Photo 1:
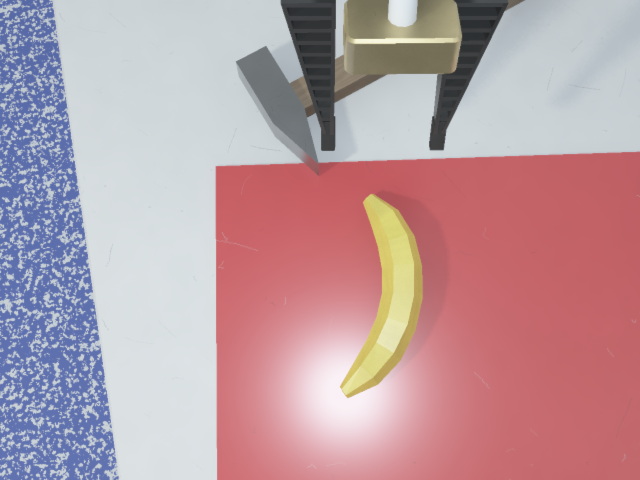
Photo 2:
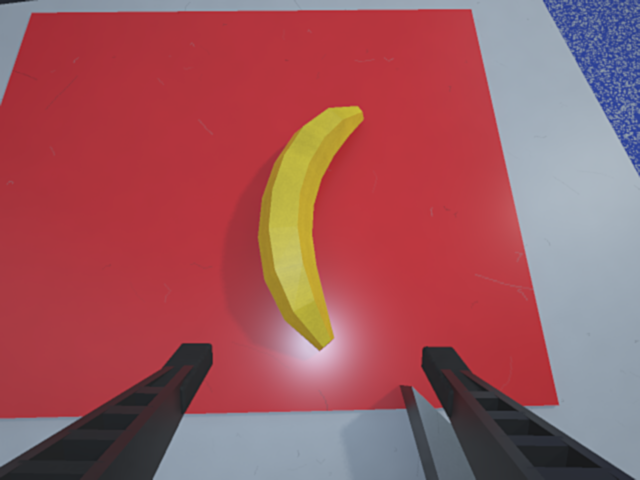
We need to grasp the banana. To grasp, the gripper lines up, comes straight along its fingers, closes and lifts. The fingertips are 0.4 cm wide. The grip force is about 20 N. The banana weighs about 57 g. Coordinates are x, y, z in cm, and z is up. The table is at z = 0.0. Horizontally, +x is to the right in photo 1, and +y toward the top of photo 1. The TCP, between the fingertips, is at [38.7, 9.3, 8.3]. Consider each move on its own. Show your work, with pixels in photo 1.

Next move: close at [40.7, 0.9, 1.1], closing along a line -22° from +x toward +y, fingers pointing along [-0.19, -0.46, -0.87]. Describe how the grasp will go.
Open fingertips: [365, 282] and [446, 314]
Their height above the table: 1.1 cm
Way in: clear.
The fingers overlap it by 1.7 cm from their tips.
Width at the pads: 3.0 cm
Once gripped, the pads press on it about 15° from head-on.
Weight: about 57 g
Center of mass: [391, 295]
The pads can hold that.
Answer: It's held firmly, and lifts cleanly.

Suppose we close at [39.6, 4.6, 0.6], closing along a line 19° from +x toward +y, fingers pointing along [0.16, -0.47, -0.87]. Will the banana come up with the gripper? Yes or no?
Open fingertips: [348, 261] and [427, 235]
Their height above the table: 0.6 cm
Way in: clear.
The fingers overlap it by 2.0 cm from their tips.
Width at the pads: 2.6 cm
Once gripped, the pads press on it head-on.
Weight: about 57 g
Center of mass: [391, 295]
The pads can hold that.
Answer: Yes
